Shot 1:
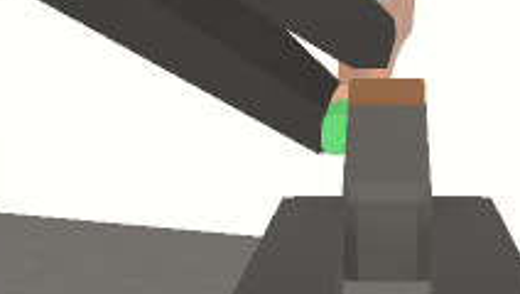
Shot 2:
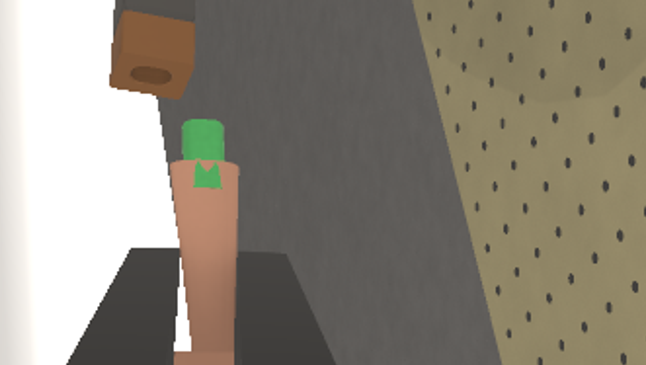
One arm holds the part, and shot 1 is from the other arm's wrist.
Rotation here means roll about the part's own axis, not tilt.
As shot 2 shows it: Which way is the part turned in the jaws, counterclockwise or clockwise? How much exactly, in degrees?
Clockwise, 9.7°
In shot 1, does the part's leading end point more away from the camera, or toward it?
Toward
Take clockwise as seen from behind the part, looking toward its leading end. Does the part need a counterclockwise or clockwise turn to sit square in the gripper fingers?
Counterclockwise
